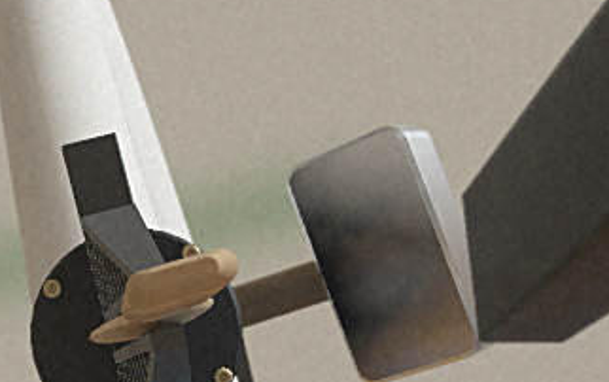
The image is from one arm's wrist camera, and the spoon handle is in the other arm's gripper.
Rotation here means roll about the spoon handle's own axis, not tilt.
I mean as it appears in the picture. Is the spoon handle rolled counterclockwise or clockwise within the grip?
counterclockwise
